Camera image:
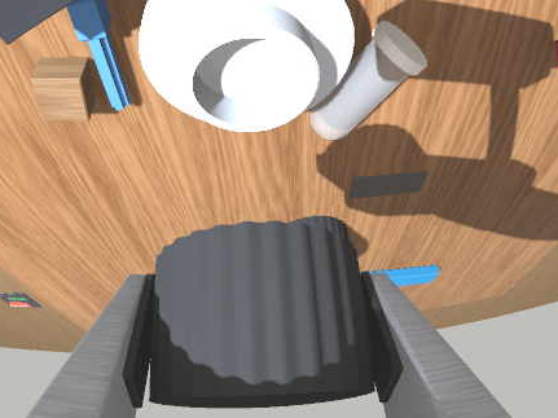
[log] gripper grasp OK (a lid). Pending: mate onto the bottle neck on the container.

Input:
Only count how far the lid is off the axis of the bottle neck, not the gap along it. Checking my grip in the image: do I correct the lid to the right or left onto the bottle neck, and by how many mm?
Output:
Right, 1.5 mm

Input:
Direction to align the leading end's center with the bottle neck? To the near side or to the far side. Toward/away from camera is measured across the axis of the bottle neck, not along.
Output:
Near side

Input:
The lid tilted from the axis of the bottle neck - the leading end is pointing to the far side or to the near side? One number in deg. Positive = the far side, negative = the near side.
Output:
-3

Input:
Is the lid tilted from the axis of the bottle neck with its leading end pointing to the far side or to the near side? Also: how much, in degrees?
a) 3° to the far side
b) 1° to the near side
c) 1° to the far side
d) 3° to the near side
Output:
d

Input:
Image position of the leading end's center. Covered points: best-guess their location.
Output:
(256, 267)

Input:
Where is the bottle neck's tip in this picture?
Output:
(250, 85)

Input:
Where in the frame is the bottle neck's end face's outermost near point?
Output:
(246, 29)

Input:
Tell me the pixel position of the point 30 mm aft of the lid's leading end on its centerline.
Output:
(262, 397)

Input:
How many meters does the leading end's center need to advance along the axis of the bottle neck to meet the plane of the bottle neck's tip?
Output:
0.0523 m

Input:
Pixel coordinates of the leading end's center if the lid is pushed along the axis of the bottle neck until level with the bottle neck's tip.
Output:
(246, 109)

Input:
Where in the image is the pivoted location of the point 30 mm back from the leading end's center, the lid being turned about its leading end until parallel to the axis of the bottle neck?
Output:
(263, 396)
